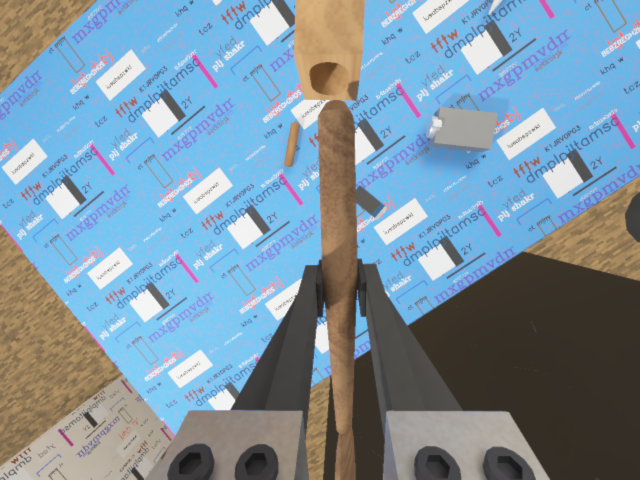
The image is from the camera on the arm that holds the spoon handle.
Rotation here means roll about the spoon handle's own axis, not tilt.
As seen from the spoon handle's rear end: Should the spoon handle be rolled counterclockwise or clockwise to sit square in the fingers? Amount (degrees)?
clockwise, 8 degrees

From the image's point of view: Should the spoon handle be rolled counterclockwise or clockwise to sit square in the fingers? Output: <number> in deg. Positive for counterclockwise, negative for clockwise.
-8

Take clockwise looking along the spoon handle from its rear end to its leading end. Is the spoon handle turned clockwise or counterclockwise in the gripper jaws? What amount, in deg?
counterclockwise, 8 degrees
